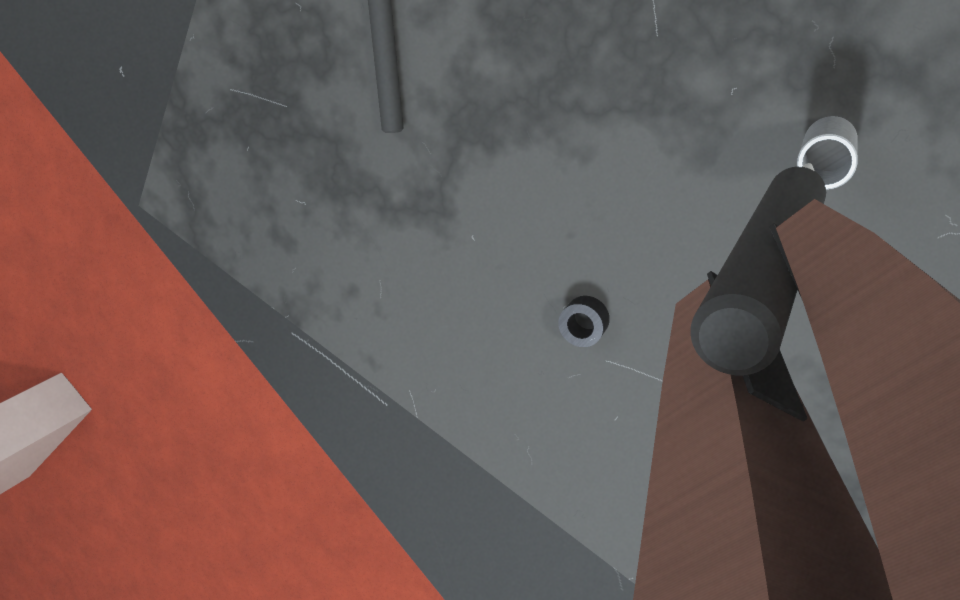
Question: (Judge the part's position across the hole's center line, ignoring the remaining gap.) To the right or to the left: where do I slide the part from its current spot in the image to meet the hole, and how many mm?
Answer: To the right, 2.8 mm
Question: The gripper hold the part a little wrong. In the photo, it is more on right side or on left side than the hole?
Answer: Left side
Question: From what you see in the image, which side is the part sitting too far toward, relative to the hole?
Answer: The left
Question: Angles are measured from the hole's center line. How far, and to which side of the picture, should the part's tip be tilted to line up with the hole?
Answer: 2° to the left
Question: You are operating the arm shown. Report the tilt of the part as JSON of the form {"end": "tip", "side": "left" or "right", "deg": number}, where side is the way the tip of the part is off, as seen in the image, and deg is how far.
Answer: {"end": "tip", "side": "right", "deg": 2}
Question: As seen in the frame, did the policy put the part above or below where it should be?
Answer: Above
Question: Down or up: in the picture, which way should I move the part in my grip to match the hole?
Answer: down
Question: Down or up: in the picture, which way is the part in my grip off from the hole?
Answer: up
